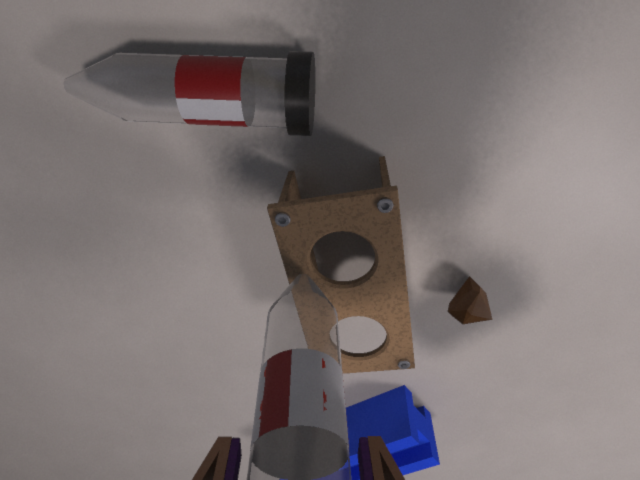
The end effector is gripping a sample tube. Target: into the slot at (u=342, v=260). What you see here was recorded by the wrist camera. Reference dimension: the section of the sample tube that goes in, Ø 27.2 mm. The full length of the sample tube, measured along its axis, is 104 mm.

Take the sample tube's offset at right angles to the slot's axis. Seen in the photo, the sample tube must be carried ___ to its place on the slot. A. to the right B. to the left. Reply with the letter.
A

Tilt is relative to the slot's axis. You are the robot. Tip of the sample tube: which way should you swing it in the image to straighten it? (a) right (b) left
a

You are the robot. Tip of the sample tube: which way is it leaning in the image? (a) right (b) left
b

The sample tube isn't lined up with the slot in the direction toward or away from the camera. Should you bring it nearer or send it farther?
Nearer

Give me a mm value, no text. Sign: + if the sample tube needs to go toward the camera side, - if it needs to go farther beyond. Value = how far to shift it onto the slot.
10
